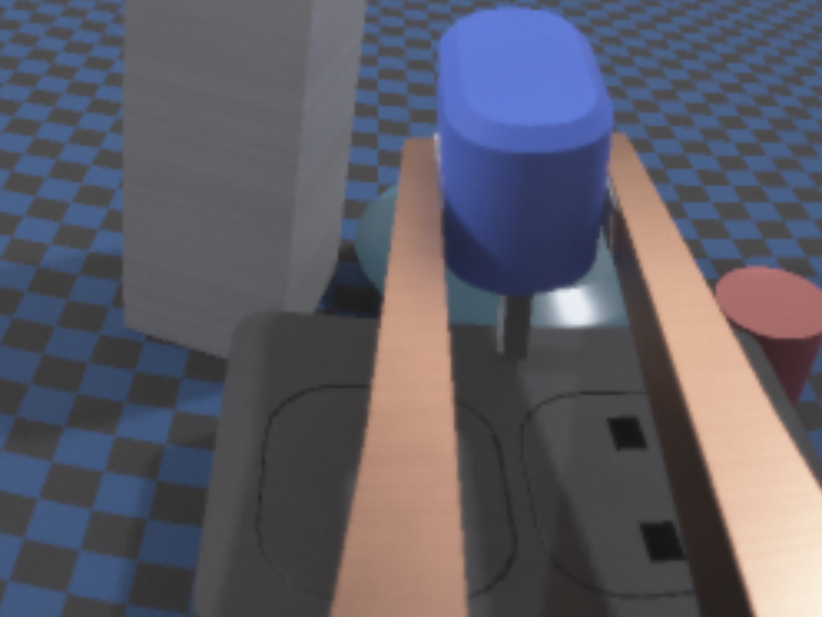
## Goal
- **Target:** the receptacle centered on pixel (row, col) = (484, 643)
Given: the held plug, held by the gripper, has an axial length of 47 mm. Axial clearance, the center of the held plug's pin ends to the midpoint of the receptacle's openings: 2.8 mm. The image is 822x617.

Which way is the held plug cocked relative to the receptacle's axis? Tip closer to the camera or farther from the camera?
Farther
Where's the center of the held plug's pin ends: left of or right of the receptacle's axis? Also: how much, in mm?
28.2 mm left
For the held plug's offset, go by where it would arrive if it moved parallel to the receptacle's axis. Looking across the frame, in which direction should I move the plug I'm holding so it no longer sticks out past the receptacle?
To the right.
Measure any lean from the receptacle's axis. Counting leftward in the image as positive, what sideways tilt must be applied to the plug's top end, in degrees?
-5°
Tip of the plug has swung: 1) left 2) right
2
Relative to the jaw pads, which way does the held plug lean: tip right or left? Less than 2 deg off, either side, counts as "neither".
neither
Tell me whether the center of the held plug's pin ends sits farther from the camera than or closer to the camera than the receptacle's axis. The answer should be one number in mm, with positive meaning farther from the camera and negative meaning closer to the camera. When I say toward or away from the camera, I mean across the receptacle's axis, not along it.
32.2
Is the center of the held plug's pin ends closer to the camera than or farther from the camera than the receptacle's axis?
Farther
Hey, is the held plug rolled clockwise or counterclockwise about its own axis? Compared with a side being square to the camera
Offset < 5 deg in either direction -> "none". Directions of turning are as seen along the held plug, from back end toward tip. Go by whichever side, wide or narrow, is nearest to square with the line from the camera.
Counterclockwise
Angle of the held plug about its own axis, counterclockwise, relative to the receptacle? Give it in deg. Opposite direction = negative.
-2
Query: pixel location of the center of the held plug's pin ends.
(505, 303)
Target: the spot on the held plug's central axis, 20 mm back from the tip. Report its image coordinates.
(512, 211)
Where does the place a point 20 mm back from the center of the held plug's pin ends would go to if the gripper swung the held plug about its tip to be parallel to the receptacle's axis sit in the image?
(525, 205)
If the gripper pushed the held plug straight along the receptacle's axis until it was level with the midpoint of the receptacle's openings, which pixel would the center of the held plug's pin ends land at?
(502, 316)
